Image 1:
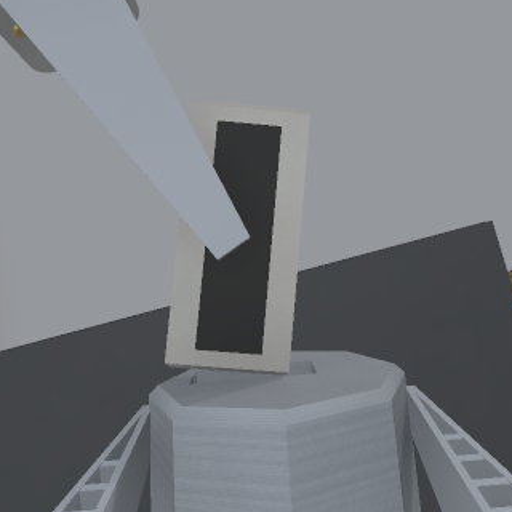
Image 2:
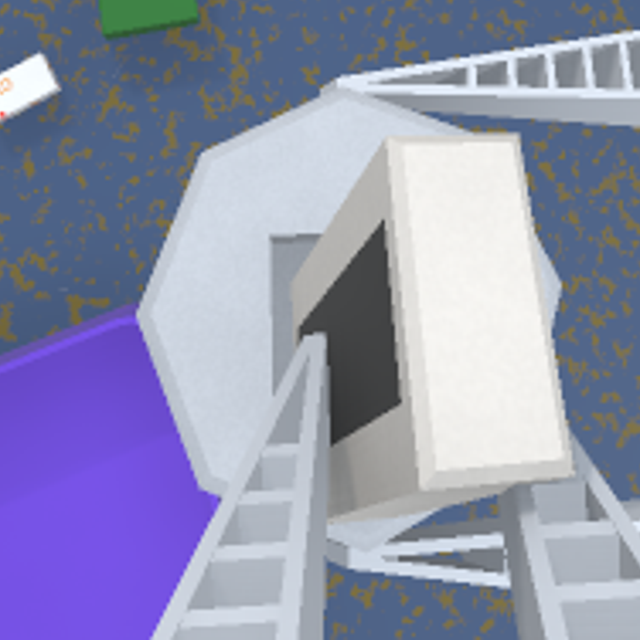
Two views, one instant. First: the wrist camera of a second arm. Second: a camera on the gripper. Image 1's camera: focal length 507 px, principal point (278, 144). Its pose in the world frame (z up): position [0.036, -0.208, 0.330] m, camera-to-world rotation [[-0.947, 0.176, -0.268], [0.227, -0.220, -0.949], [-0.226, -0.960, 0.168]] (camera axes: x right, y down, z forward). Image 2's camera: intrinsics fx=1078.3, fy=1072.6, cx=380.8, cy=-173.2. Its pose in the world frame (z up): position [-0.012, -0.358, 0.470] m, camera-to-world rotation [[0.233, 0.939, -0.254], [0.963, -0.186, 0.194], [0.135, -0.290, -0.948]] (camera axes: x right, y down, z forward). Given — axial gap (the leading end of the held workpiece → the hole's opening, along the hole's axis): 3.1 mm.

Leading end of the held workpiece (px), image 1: (228, 363)
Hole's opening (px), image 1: (253, 371)
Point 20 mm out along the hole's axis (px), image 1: (248, 292)
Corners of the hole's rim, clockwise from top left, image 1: (196, 370), (310, 360), (317, 373), (189, 384)
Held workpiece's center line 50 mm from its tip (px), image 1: (246, 170)
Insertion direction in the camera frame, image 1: [0.07, 0.98, -0.21]
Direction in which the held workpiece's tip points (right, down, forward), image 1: [-0.09, 0.99, -0.08]
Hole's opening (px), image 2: (324, 347)
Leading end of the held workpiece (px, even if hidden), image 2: (343, 395)
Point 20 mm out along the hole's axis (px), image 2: (331, 347)
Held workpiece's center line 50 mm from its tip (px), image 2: (432, 326)
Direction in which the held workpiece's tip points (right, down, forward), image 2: [-0.21, 0.57, 0.80]
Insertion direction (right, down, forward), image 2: [-0.10, 0.43, 0.90]
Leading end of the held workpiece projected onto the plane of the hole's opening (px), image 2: (342, 394)
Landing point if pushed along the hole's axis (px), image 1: (228, 375)
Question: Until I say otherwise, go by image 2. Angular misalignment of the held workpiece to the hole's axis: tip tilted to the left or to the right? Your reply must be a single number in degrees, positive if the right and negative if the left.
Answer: -6.9
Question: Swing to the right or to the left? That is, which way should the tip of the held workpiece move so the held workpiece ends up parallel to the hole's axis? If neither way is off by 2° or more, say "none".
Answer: Right
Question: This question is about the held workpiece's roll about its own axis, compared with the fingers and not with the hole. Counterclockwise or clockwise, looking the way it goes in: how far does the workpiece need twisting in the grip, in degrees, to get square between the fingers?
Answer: clockwise, 2.1 degrees
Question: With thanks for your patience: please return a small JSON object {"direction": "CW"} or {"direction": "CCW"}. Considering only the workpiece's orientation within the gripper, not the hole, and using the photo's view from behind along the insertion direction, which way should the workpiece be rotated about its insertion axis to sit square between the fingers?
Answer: {"direction": "CW"}
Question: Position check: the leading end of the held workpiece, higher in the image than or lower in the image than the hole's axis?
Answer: Lower
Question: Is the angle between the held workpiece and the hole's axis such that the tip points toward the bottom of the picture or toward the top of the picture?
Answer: Down
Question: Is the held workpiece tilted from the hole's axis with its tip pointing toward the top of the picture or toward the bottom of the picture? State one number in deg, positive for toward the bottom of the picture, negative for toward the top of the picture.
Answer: 9.4
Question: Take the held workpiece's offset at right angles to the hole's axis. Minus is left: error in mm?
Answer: 2.7 mm
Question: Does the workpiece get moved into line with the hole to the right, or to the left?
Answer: left
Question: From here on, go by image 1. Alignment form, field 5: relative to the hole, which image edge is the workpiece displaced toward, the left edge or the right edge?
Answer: Left edge
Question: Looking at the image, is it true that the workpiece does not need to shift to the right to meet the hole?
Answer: No
